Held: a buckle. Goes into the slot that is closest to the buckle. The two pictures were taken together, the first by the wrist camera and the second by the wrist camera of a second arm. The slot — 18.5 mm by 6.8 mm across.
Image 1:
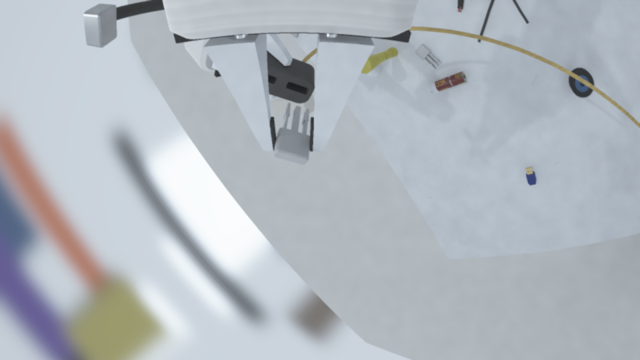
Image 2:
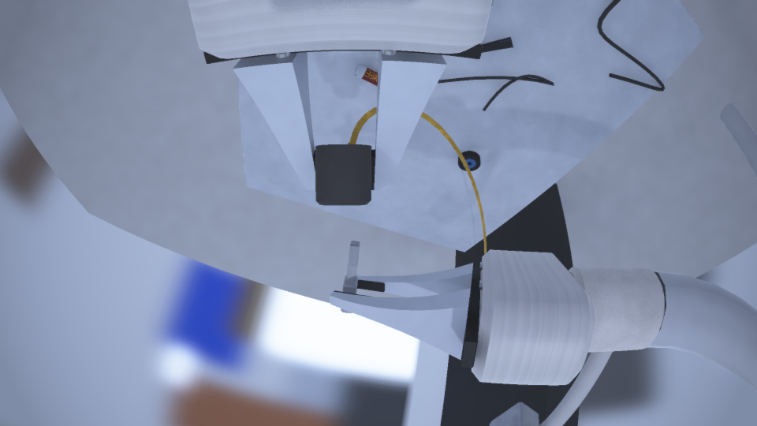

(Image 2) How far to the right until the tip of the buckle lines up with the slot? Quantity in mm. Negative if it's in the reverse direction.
-2.0
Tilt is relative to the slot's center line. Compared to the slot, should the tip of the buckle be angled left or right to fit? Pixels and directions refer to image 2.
Left.
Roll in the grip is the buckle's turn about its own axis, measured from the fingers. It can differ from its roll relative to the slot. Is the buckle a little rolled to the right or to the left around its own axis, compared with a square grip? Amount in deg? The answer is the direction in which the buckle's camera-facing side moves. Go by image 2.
Right, 21°
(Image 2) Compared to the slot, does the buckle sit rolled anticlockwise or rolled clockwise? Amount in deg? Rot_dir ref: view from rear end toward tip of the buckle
Anticlockwise, 1°
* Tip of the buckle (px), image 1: (297, 108)
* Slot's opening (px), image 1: (297, 88)
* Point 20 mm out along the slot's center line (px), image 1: (296, 103)
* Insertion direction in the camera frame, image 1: [-0.02, -0.82, 0.58]
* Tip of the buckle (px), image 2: (355, 243)
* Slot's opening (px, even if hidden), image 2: (351, 197)
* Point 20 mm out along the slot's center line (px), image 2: (351, 230)
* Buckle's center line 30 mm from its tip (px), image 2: (350, 288)
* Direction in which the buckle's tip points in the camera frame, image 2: [0.13, -0.99, -0.11]
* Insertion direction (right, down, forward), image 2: [0.01, -0.99, -0.13]
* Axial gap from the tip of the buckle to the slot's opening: 28.3 mm
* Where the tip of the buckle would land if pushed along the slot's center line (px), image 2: (355, 197)
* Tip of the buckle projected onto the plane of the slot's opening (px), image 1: (299, 86)
